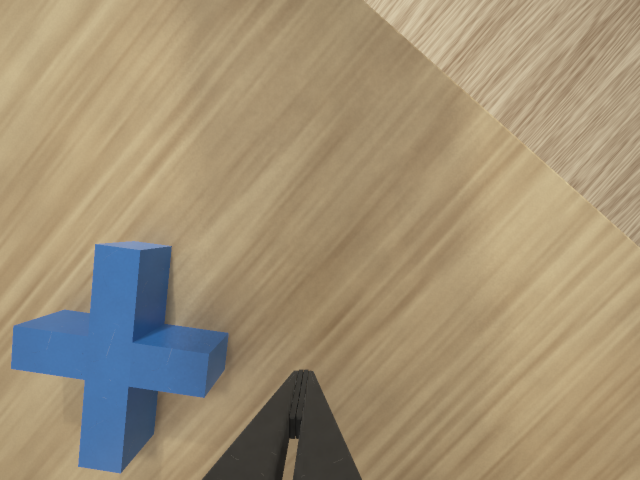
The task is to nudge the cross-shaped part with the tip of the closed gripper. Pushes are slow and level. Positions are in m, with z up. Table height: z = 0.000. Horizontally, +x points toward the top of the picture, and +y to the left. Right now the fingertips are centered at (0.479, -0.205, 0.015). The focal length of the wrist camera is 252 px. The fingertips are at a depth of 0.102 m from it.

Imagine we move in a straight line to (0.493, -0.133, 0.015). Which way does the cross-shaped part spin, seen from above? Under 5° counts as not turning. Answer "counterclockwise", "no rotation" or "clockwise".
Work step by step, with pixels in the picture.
The push goes from (303, 377) to (130, 340).
In the picture, it goes mostly left.
The center of mass is at (127, 349). Projected to the push's height, it's at (118, 355).
The push's line passes above the center of mass.
Pushing left, above the center of mass, turns it counterclockwise.
Answer: counterclockwise

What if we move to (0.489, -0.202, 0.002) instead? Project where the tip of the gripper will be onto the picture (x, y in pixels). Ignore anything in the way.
(300, 340)
